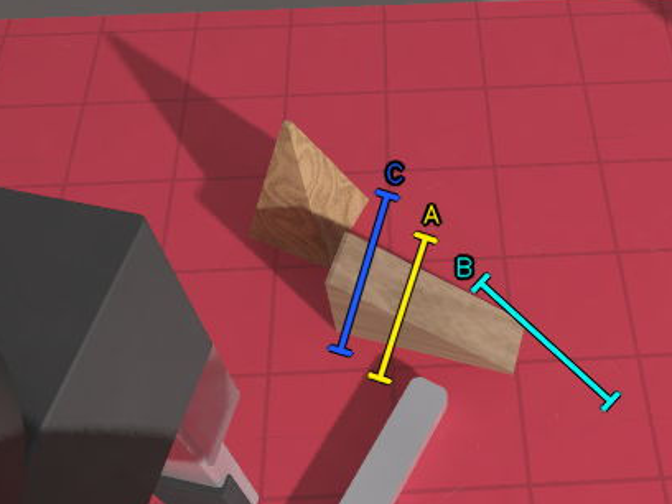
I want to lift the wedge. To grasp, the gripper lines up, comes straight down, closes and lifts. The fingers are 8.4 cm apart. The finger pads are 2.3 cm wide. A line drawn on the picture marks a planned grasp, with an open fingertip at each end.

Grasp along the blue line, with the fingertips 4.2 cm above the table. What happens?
It's held firmly, and lifts cleanly.
